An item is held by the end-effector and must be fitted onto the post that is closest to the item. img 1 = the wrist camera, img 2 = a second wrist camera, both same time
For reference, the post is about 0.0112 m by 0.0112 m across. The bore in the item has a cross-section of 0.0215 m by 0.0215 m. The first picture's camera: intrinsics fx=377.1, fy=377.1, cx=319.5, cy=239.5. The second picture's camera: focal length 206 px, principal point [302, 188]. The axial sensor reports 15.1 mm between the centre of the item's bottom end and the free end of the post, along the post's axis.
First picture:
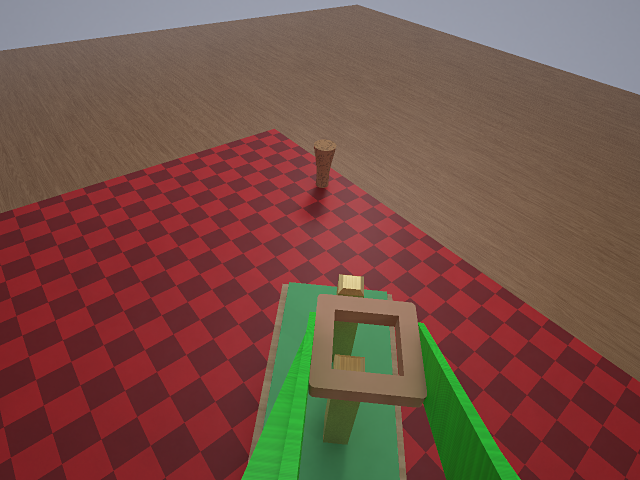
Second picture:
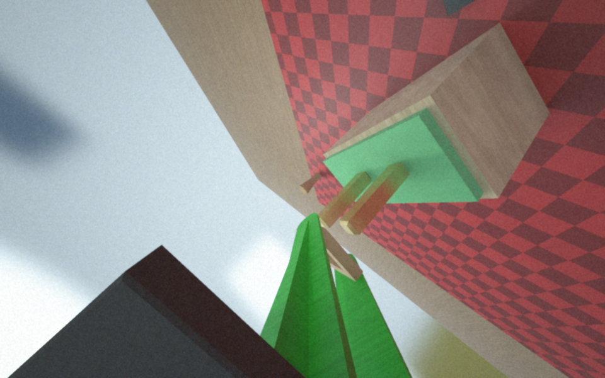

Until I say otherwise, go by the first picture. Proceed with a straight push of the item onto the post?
Yes. It's lined up and straight, so guide it straight on.
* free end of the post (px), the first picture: [350, 367]
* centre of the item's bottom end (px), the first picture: [364, 351]
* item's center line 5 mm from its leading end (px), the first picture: [366, 343]
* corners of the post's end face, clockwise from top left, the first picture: [340, 356], [360, 358], [360, 378], [339, 375]
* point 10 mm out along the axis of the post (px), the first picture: [353, 352]
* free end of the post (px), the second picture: [347, 229]
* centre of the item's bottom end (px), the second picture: [330, 244]
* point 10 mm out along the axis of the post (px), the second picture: [336, 241]
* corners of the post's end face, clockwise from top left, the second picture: [340, 224], [346, 225], [354, 234], [347, 233]
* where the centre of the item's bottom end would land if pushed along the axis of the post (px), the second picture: [346, 226]
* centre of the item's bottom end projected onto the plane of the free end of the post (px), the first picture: [358, 373]
